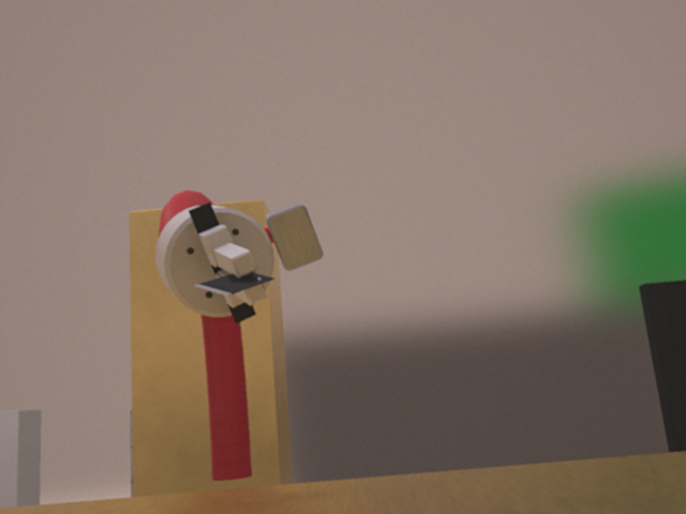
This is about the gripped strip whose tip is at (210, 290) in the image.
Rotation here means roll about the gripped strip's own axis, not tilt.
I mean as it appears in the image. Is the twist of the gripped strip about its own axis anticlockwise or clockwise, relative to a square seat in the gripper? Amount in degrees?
Clockwise, 23°
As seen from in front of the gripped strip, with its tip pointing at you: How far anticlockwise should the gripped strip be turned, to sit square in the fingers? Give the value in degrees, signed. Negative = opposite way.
23
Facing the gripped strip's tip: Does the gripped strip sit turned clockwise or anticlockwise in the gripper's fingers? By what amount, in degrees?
Clockwise, 23°
